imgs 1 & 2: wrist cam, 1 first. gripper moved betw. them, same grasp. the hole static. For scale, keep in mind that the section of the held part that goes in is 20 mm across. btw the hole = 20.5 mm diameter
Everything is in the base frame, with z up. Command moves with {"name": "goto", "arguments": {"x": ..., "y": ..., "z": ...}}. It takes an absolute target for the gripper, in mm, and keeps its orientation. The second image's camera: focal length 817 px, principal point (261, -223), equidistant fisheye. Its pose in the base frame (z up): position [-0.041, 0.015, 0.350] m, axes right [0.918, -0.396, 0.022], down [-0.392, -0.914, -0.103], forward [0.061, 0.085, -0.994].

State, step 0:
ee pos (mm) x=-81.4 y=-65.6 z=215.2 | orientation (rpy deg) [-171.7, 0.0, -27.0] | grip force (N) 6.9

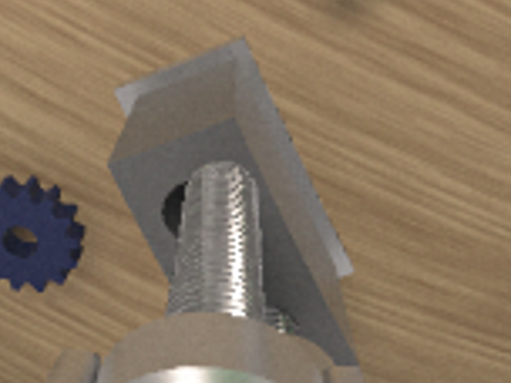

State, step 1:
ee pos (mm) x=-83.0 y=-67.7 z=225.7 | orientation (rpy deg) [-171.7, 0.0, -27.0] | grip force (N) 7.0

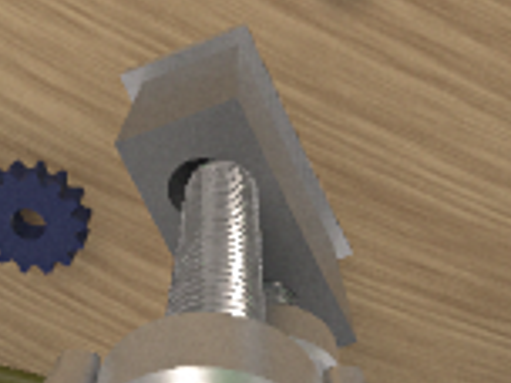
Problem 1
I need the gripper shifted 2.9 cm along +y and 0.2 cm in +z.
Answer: {"name": "goto", "arguments": {"x": -83.0, "y": -38.7, "z": 227.7}}

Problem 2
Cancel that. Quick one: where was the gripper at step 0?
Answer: x=-81.4 y=-65.6 z=215.2

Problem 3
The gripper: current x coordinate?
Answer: -83.0 mm
